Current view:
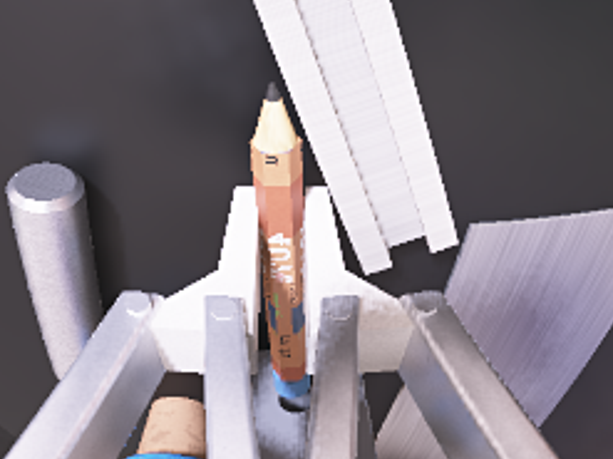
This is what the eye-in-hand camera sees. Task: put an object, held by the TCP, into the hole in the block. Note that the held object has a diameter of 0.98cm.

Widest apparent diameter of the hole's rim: 36 px
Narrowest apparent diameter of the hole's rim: 27 px
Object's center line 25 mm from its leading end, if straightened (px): (284, 339)
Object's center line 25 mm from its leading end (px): (288, 340)
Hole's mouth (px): (296, 399)
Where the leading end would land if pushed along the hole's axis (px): (294, 396)

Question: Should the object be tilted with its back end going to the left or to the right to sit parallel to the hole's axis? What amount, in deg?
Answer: 2.5 deg left
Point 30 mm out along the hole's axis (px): (287, 344)
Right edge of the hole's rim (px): (314, 396)
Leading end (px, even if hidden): (292, 386)
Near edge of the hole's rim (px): (298, 412)

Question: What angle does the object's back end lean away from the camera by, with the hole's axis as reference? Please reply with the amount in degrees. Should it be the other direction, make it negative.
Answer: -1.2
